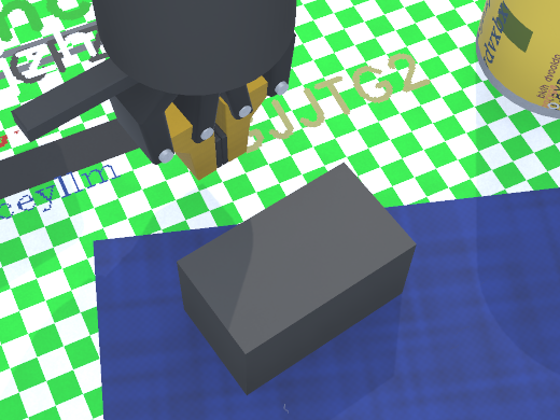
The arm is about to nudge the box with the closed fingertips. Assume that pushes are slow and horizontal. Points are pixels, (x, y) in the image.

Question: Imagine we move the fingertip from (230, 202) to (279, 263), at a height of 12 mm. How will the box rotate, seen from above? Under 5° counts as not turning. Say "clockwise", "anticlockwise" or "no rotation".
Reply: no rotation
